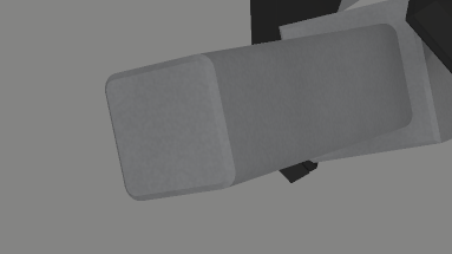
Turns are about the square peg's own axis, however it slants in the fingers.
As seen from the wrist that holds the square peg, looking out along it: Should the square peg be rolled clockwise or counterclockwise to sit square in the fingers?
Clockwise

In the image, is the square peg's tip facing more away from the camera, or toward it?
Toward

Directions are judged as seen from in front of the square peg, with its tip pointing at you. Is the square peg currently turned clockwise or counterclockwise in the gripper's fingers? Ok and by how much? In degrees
Clockwise, 19°
